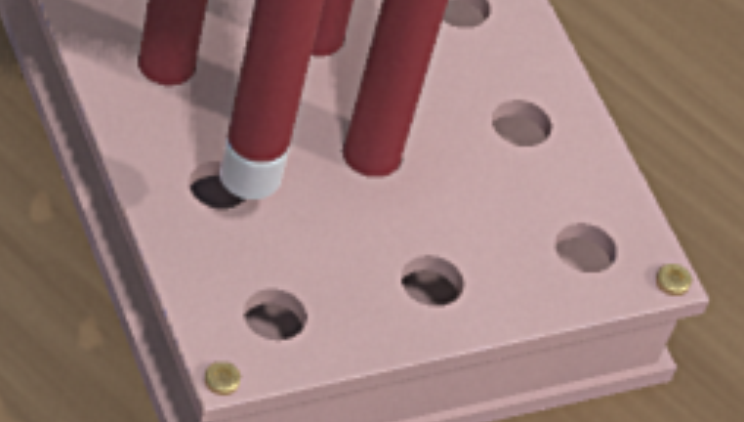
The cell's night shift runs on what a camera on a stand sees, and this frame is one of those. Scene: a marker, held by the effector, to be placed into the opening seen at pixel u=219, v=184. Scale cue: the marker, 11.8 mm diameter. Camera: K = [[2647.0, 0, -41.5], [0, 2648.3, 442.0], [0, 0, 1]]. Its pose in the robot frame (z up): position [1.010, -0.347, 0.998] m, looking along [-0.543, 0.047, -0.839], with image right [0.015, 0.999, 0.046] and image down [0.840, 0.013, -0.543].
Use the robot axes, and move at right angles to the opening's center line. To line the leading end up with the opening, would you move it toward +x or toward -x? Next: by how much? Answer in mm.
12 mm -x

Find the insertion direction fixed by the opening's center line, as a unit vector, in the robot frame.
[0.00, 0.00, -1.00]

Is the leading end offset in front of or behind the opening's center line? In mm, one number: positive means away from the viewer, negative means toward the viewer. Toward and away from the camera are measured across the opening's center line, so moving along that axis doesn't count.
-11

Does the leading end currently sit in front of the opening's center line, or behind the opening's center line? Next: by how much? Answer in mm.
11 mm in front

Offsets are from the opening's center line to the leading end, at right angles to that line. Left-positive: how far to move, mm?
6 mm

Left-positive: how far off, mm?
-6 mm

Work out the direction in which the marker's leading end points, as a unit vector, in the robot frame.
[0.00, 0.00, -1.00]

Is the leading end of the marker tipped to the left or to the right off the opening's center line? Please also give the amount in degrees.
0°

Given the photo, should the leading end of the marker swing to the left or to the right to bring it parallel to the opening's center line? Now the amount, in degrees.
0°

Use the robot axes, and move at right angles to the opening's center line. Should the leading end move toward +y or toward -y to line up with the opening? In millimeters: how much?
3 mm -y

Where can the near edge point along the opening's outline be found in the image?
x=214, y=208

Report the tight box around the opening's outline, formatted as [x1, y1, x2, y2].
[188, 160, 250, 209]

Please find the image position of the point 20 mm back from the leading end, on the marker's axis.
x=265, y=109

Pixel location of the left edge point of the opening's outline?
x=189, y=178

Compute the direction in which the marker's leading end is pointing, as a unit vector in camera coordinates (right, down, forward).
[-0.05, 0.54, 0.84]

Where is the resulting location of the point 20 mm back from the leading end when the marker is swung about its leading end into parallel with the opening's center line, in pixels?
x=265, y=109

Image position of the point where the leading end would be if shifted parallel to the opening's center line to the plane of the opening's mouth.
x=237, y=235

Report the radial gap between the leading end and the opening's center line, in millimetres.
13
